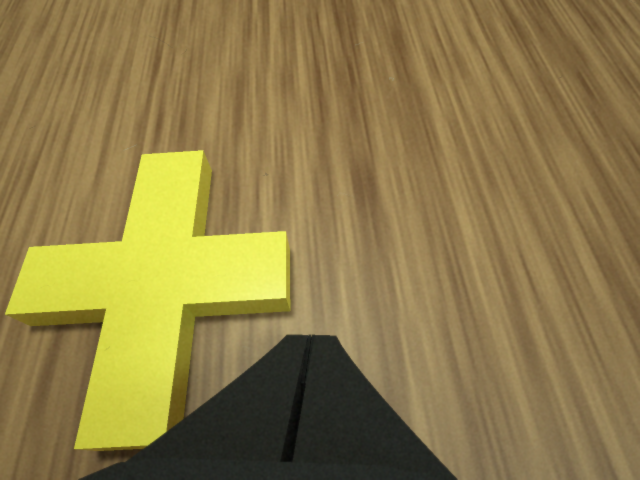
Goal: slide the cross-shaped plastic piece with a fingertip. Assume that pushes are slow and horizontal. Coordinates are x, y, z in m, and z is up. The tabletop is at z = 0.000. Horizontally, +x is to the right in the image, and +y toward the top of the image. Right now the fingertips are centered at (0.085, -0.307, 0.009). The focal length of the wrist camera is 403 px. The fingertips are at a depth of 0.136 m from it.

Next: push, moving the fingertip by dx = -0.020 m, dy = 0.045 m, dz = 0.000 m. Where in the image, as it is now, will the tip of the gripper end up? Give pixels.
(261, 238)

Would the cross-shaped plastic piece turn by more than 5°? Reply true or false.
true
